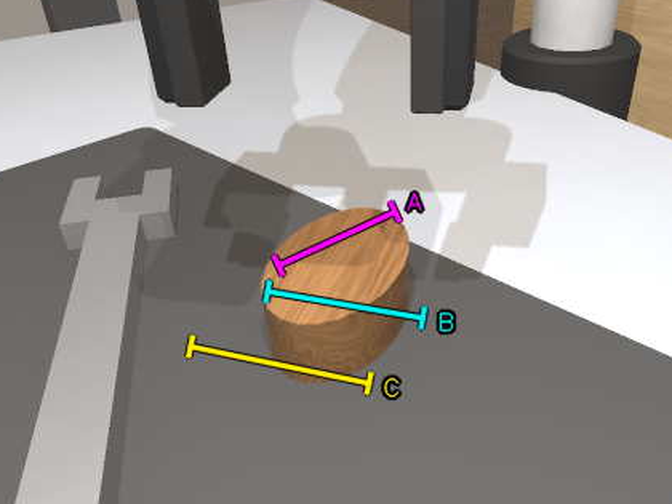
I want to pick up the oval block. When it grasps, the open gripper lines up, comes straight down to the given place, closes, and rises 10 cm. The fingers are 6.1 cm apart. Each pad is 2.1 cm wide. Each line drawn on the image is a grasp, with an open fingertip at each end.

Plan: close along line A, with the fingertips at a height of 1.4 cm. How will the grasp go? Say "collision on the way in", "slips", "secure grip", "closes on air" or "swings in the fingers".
collision on the way in
